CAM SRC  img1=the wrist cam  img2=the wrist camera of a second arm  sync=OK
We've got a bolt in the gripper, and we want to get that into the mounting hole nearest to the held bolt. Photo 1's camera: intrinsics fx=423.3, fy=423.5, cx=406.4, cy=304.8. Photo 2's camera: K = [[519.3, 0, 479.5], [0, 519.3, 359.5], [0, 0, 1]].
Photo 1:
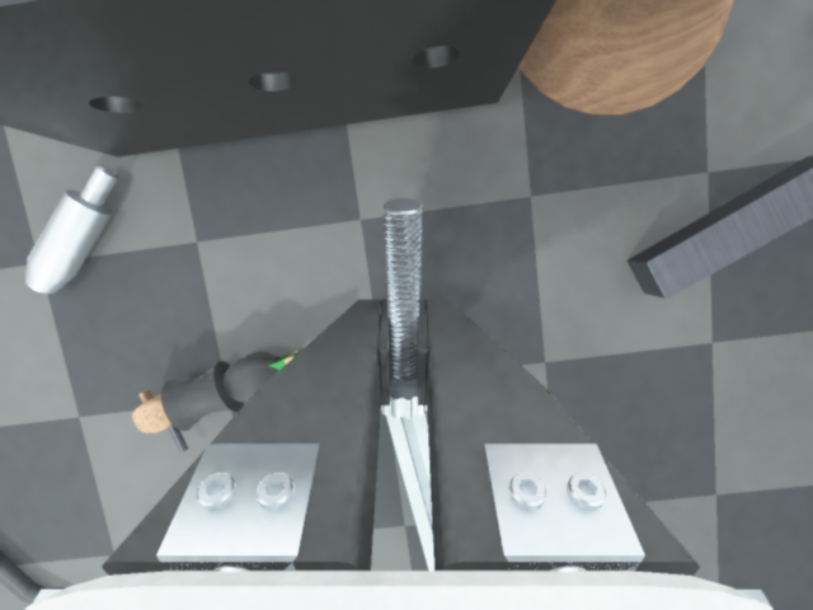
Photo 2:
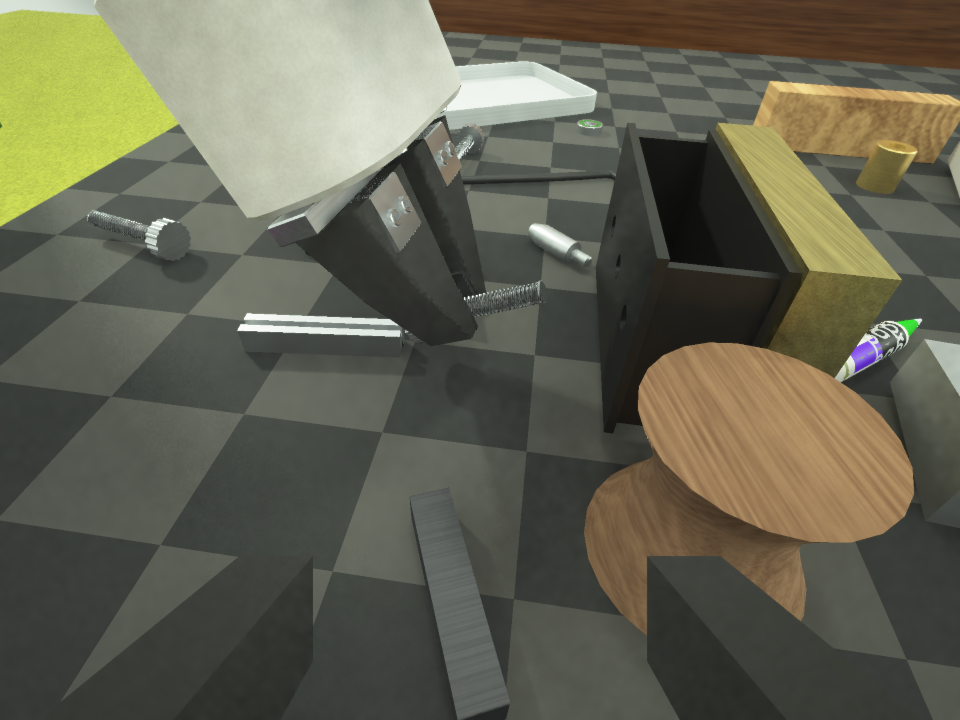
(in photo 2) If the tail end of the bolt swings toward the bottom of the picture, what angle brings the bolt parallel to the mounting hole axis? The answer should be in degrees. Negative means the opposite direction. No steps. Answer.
-17

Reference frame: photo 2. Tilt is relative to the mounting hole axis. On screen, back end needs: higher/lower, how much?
Higher, 17°

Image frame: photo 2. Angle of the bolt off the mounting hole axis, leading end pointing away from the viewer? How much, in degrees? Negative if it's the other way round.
-22

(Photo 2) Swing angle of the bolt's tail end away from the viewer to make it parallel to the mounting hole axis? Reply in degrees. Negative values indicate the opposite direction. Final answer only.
-22

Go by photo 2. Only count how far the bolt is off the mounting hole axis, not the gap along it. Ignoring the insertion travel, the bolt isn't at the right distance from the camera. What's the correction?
Bring it closer to the camera.

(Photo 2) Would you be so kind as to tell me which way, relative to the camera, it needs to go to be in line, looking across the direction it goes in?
Toward the camera

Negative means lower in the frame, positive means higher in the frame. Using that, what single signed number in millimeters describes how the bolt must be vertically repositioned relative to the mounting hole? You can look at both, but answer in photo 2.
-5.8 mm
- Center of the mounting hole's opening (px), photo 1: [435, 57]
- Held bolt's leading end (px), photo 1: [403, 204]
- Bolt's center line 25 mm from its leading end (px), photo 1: [403, 307]
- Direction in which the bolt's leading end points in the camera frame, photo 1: [0.00, -0.82, -0.58]
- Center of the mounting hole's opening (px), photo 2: [623, 318]
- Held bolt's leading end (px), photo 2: [543, 291]
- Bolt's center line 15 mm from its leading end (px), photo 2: [503, 300]
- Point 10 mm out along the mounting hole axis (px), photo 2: [591, 315]
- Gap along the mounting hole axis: 26.2 mm
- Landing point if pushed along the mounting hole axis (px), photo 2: [621, 300]
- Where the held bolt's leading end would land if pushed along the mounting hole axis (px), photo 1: [385, 64]
